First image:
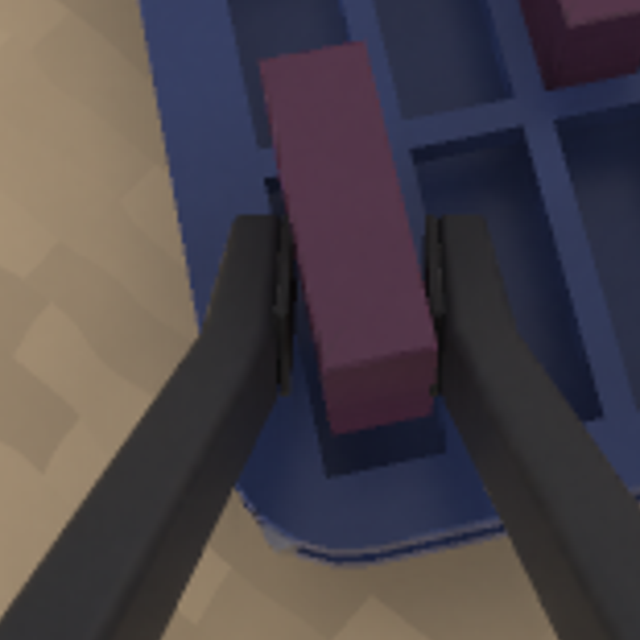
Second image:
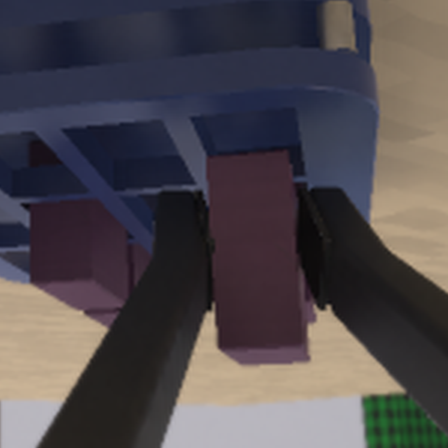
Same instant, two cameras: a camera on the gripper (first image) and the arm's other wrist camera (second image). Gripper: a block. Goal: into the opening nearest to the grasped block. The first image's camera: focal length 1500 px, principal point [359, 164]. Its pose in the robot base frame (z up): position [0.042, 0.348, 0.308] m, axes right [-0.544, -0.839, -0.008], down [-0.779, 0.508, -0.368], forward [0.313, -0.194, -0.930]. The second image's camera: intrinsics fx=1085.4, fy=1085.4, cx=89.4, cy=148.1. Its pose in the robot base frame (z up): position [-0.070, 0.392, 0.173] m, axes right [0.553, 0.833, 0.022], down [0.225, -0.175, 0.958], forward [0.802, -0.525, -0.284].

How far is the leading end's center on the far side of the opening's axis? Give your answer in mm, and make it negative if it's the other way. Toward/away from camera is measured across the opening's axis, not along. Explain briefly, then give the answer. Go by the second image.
The second image: leading end at [255, 179], opening at [253, 149]
The first image: leading end at [350, 283], opening at [353, 310]
Let g be the gap along the axis, d the offset away from the second image's camera, and s the offset to the right in the second image
s ≈ 0.0 mm
In the second image it looks 4.9 mm out along the axis: 0.96 g + 0.28 d = 4.9
In the first image it looks 3.4 mm out along the axis: 0.28 g + 0.96 d - 0.1 s = 3.4
Solving: g = 4.4 mm, d = 2.2 mm
=> +2.2
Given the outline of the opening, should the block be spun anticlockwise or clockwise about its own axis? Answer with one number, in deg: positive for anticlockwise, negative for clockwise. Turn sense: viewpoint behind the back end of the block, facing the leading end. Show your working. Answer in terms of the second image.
Across its leading end, its midline runs from [221, 181] to [289, 176]
Matched to the opening, that would run from [221, 181] to [289, 176]
So it's rolled about 0°
=> 0
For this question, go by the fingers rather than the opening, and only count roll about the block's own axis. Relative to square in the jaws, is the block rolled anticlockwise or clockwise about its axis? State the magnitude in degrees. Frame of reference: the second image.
anticlockwise, 12°
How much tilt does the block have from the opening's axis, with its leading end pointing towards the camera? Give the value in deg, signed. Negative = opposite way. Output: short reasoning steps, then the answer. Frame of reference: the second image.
If it were straight, the block would be seen about 75° from end-on
It's seen about 77° from end-on
Its back end leans 77 - 75 = 2° further from the camera, so its leading end points nearer to the camera
=> +2
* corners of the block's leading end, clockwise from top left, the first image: [279, 163], [364, 146], [426, 412], [335, 431]
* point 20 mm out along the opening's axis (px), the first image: [351, 262]
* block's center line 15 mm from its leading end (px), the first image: [347, 242]
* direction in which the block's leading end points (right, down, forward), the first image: [0.02, 0.39, 0.92]
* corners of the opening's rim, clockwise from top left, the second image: [189, 116], [295, 107], [306, 176], [219, 183]
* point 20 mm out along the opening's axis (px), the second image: [261, 270]
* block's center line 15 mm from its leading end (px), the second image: [261, 269]
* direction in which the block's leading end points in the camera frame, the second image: [-0.03, -0.97, 0.26]
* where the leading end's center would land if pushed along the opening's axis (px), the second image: [253, 153]
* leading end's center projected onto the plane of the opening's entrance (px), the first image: [351, 293]
